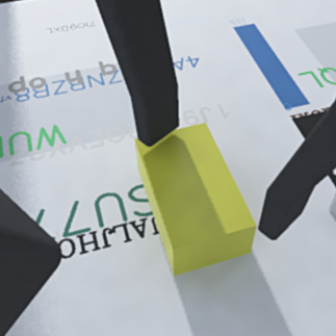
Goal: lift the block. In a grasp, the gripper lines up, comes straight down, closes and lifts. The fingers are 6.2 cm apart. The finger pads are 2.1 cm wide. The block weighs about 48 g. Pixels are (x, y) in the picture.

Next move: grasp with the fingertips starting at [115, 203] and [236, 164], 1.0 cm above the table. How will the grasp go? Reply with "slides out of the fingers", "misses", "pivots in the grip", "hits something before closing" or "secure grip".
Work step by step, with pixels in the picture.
Way in: clear.
The fingers overlap it by 1.3 cm from their tips.
Width at the pads: 3.6 cm
Once gripped, the pads press on it head-on.
Weight: about 48 g
Center of mass: [190, 194], 0.9 cm horizontally from the middle of where it's gripped
The pads can hold that.
Answer: secure grip
